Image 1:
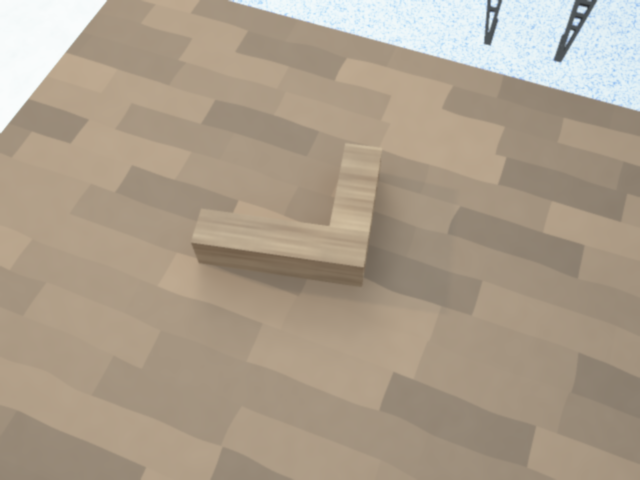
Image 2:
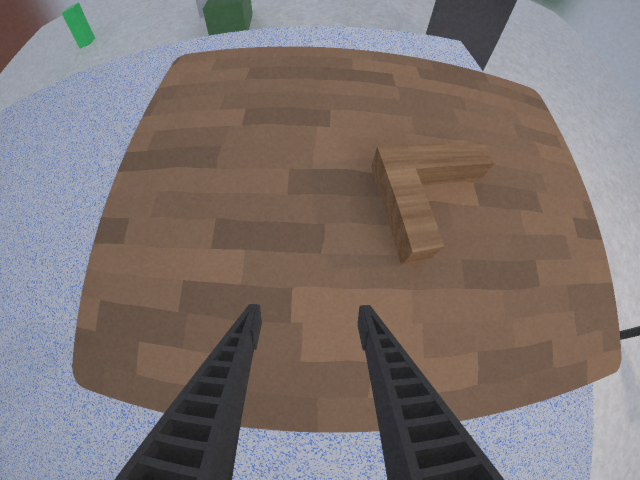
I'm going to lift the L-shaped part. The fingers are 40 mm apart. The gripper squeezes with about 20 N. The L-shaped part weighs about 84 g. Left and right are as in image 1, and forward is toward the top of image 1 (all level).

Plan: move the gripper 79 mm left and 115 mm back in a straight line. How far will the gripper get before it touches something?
All the way
